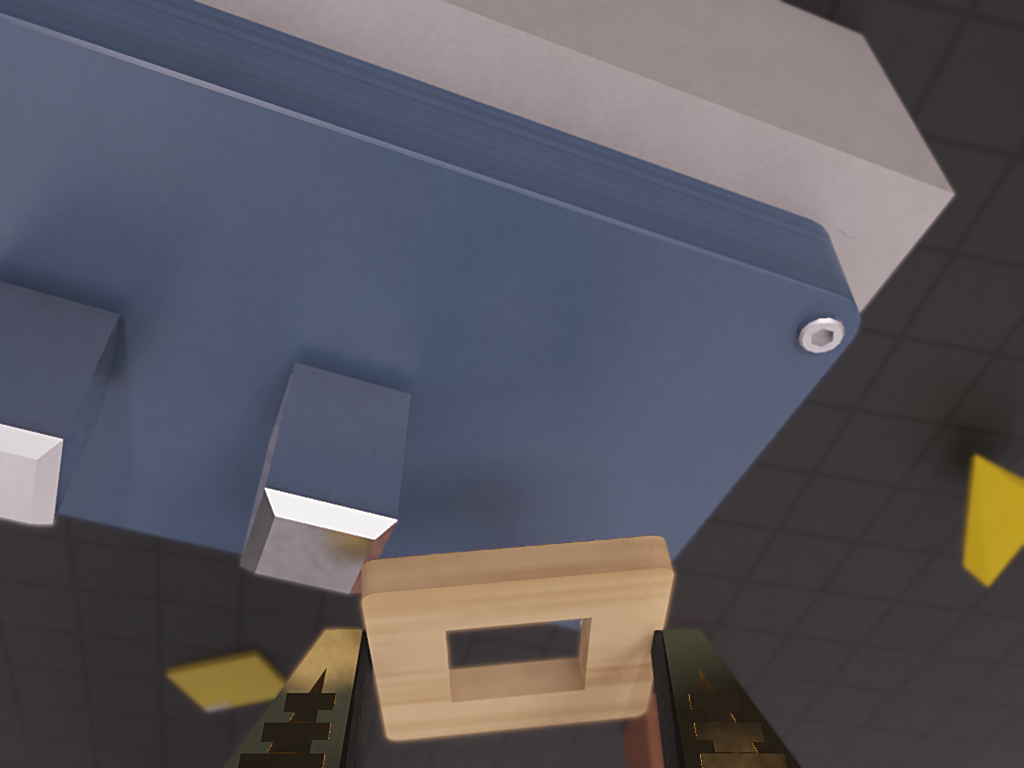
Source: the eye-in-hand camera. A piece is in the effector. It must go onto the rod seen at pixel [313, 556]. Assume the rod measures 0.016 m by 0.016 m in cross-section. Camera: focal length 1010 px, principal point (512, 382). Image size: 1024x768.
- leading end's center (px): (514, 628)
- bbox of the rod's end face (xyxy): [254, 515, 374, 594]
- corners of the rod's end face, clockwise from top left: (275, 515), (374, 539), (348, 594), (254, 573)
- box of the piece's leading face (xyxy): [359, 532, 666, 708]
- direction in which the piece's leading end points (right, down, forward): [-0.11, -0.70, 0.70]
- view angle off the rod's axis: 54 degrees
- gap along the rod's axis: 3.6 mm
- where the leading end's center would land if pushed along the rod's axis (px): (514, 604)
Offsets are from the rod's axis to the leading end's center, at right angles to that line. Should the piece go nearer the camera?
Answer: Yes
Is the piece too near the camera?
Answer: No
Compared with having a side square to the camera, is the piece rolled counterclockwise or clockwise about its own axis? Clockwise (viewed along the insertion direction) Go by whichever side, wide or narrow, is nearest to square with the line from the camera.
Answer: clockwise
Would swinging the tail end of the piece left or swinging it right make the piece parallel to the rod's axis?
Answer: left
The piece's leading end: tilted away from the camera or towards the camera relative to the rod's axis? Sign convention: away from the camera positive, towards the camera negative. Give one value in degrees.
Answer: -1
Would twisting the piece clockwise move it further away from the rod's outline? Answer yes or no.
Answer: No
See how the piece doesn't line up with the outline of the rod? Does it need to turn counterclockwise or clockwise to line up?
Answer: clockwise
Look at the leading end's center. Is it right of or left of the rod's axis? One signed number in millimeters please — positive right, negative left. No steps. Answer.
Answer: 25.5
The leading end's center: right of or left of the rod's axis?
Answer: right
